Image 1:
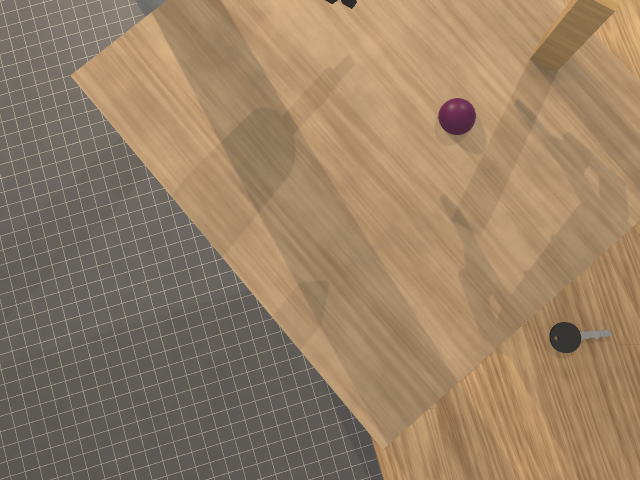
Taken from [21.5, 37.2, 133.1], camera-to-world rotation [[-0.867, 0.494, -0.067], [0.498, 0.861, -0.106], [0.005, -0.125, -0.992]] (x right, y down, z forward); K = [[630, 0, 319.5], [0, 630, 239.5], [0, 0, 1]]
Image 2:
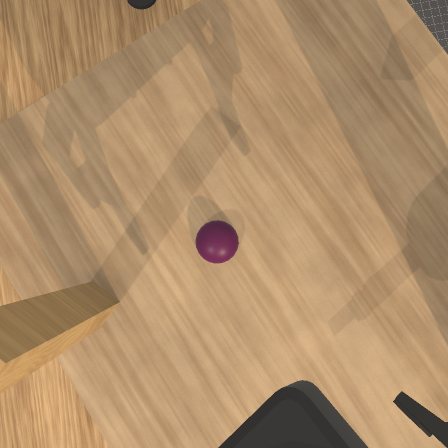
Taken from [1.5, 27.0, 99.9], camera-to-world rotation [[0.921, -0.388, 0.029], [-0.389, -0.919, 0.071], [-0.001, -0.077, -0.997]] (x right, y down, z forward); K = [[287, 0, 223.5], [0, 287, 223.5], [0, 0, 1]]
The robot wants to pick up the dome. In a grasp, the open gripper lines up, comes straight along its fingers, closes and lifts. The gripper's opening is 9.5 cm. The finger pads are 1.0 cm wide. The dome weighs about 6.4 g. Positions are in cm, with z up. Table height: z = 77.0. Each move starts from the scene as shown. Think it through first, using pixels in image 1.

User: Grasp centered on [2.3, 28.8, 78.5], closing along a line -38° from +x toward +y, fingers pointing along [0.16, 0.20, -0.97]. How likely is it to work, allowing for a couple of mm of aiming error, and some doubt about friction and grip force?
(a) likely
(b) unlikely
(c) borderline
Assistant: Open fingertips: [403, 121] and [508, 136]
Their height above the table: 1.5 cm
Way in: clear.
Between the pads: nothing. They close 0.1 cm to the side of it.
Answer: b

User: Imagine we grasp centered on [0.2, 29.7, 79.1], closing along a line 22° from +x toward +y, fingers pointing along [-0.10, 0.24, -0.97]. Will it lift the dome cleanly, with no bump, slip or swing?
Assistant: Open fingertips: [450, 165] and [514, 84]
Their height above the table: 2.1 cm
Way in: clear.
Between the pads: nothing. They close 1.3 cm to the side of it.
Answer: No.
